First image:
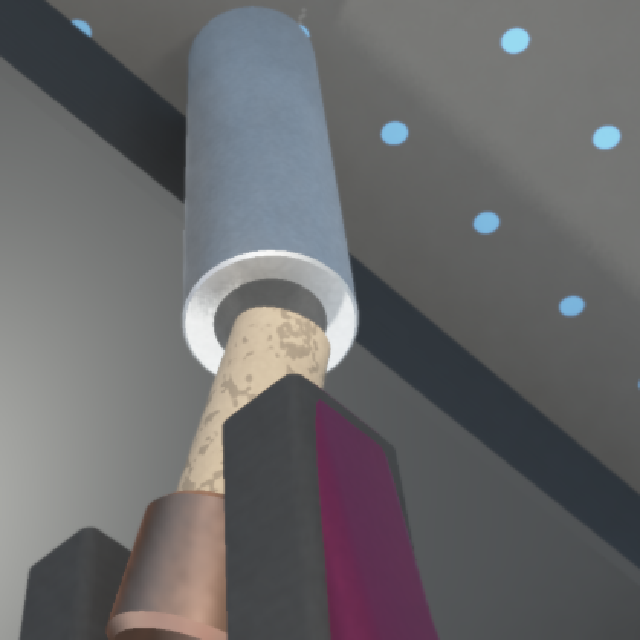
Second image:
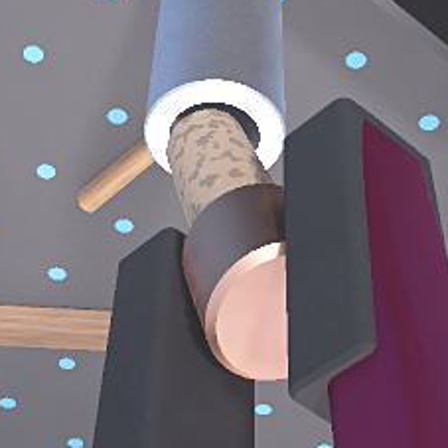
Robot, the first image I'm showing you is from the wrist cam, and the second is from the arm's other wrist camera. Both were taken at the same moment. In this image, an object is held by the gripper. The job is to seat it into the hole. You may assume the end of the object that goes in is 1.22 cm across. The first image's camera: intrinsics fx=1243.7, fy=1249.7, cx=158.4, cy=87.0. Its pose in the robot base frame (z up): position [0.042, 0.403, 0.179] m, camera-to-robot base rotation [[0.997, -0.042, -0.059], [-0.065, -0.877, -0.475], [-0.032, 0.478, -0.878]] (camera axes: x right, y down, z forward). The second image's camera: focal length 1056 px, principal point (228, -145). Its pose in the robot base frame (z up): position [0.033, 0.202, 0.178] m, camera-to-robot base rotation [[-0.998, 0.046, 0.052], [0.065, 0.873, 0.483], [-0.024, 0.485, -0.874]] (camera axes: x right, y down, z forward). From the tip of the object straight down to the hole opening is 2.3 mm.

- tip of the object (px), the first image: (281, 339)
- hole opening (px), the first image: (270, 324)
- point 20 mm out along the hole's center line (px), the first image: (279, 452)
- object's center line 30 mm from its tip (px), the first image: (211, 588)
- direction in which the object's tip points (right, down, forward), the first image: [0.30, -0.67, 0.68]
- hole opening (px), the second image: (214, 136)
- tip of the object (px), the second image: (205, 146)
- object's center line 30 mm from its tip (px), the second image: (264, 273)
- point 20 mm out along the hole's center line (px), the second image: (209, 249)
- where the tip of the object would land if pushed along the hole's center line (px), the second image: (206, 135)
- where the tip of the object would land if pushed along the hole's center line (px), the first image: (280, 326)

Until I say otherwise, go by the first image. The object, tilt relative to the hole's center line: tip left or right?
right

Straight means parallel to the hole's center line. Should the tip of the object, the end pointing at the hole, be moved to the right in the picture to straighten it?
No

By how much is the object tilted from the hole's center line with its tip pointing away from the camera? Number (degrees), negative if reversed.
-14

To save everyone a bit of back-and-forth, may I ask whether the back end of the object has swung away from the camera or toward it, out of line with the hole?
Away

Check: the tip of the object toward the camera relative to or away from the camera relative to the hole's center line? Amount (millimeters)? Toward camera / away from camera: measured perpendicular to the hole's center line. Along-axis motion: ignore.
0 mm

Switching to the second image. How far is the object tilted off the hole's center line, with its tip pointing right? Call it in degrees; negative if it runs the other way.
-15

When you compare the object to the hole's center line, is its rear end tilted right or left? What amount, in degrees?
right, 15°
